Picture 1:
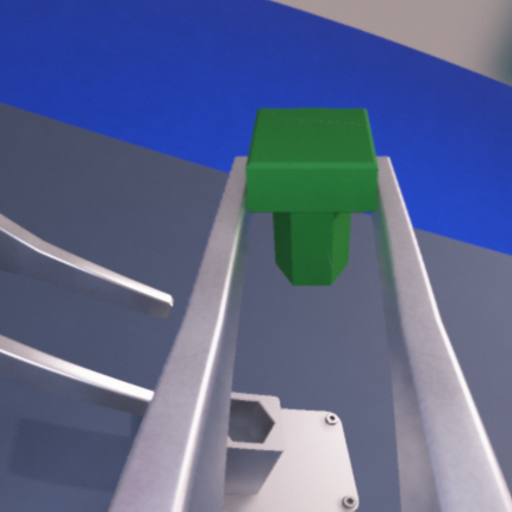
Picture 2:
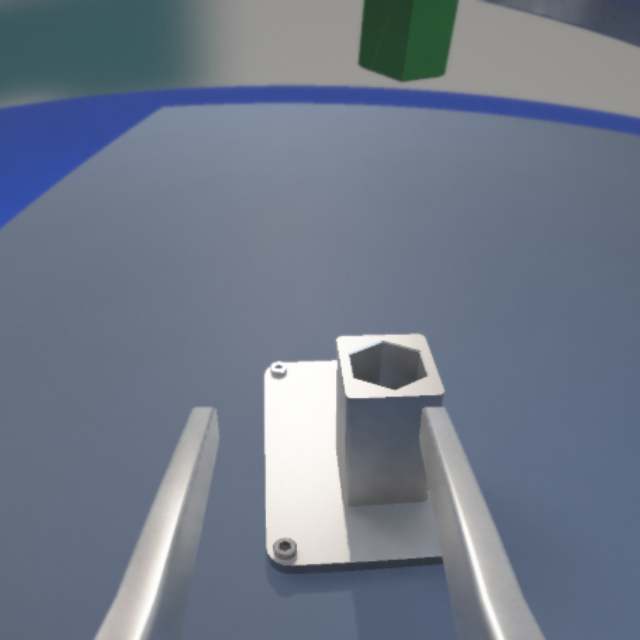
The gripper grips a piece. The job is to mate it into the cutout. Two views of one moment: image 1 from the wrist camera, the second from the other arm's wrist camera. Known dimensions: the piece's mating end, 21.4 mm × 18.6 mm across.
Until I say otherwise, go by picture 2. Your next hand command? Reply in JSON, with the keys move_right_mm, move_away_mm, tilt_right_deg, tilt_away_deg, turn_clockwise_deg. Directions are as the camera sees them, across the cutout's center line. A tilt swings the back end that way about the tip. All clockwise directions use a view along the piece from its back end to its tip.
{"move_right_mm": 1.1, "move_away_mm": 0.3, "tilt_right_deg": -5, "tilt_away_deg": 18, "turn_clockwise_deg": -8}
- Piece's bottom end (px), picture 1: (311, 266)
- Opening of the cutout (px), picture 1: (245, 420)
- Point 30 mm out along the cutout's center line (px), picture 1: (265, 375)
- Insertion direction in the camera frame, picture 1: [-0.32, 0.84, 0.45]
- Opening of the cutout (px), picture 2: (388, 363)
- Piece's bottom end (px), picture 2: (400, 63)
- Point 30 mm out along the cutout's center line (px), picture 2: (395, 267)
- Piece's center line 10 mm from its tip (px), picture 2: (406, 23)
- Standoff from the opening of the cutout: 82 mm
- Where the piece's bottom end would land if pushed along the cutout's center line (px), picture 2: (384, 364)
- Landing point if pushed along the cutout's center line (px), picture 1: (245, 417)
